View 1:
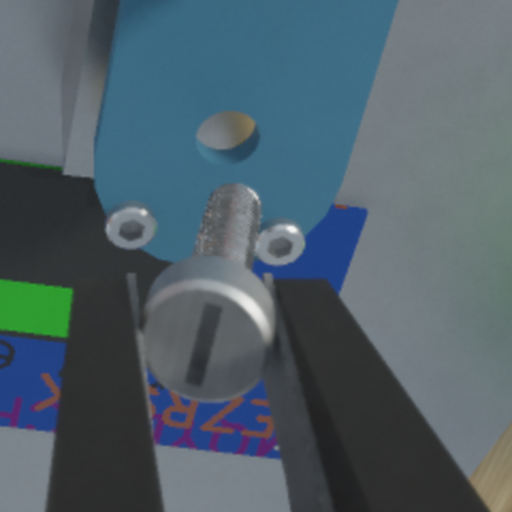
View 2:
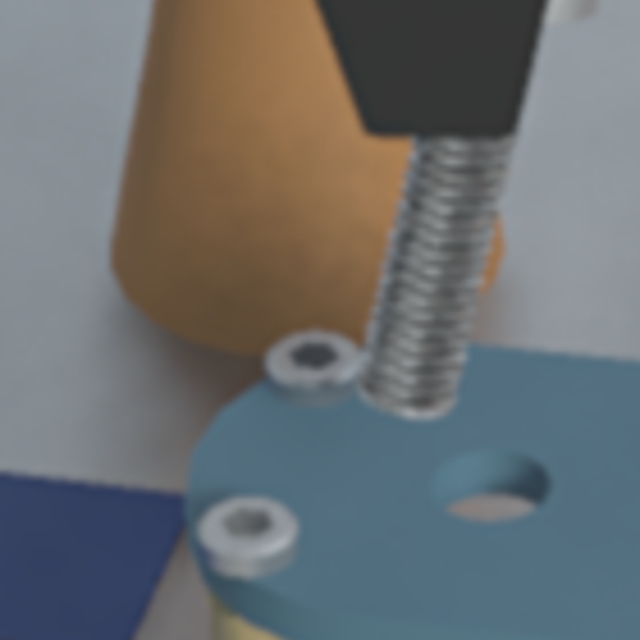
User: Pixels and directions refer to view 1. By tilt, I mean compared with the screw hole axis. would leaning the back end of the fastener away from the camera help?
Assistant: yes
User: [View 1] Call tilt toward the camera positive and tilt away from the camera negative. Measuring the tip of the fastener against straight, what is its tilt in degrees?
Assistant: -16.4°
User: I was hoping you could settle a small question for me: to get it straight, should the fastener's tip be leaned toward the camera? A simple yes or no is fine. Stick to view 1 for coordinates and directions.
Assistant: Yes
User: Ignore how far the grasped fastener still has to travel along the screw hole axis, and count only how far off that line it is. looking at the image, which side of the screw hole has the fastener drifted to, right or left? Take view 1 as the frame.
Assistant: left
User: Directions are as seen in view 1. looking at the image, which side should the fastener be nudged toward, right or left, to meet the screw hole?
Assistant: right
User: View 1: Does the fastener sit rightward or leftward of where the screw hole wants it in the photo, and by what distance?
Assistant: Leftward, 1.2 mm
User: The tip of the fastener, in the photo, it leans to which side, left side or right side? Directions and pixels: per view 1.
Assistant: right
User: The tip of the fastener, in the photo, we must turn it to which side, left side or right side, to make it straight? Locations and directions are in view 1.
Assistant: left
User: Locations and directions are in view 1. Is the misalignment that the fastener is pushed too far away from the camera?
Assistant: Yes
